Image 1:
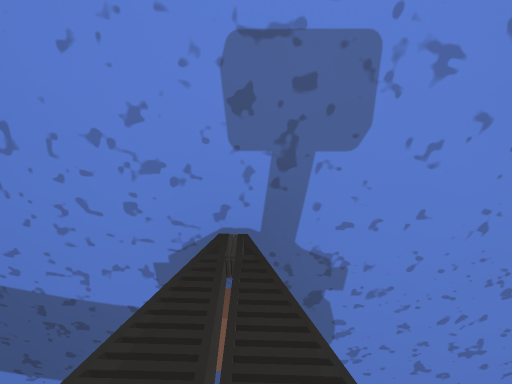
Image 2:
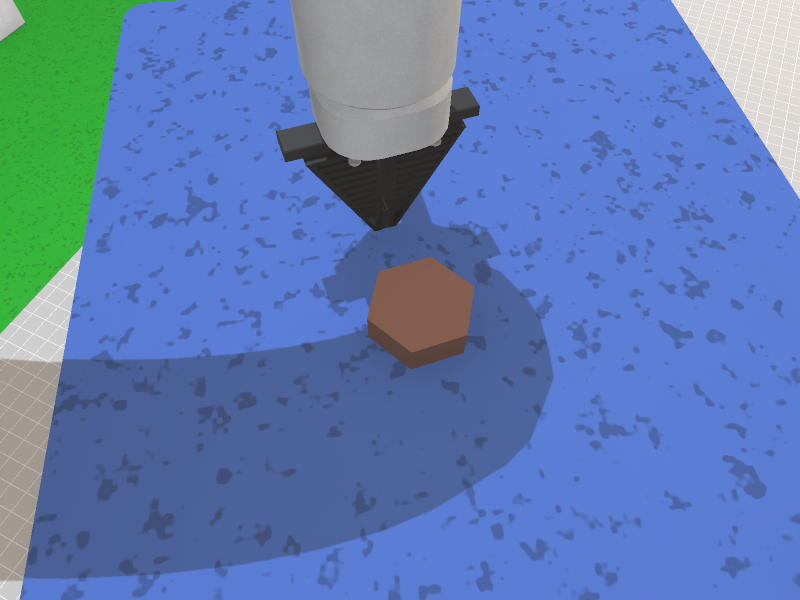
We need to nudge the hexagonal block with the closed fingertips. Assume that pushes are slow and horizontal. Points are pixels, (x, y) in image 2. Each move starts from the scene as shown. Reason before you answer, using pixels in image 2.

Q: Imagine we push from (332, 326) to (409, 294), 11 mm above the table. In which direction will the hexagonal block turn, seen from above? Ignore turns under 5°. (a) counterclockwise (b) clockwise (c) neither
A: Center of mass: (420, 311)
Looking along the push, its line passes 9 mm left of the center of mass.
Pushing on the left turns it clockwise.
Answer: b

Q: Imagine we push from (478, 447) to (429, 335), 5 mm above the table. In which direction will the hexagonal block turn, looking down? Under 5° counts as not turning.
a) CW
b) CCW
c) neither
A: Center of mass: (420, 311)
The line of the push goes through the center of mass.
That leaves almost no lever to turn it.
Answer: c

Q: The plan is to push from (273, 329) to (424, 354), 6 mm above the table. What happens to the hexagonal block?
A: Center of mass: (420, 311)
Looking along the push, its line passes 20 mm right of the center of mass.
Pushing on the right turns it counterclockwise.
Answer: It slides, and turns counterclockwise by about 45° (seen from above).

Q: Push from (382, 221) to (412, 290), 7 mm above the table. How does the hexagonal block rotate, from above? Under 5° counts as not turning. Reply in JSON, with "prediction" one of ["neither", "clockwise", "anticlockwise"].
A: Center of mass: (420, 311)
Looking along the push, its line passes 1 mm left of the center of mass.
That leaves almost no lever to turn it.
Answer: {"prediction": "neither"}

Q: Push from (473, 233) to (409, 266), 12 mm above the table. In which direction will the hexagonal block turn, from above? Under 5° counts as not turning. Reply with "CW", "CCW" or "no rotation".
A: Center of mass: (420, 311)
Looking along the push, its line passes 22 mm right of the center of mass.
Pushing on the right turns it counterclockwise.
Answer: CCW

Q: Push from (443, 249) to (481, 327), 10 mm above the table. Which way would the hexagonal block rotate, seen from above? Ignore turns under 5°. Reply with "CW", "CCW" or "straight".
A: Center of mass: (420, 311)
Looking along the push, its line passes 23 mm left of the center of mass.
Pushing on the left turns it clockwise.
Answer: CW
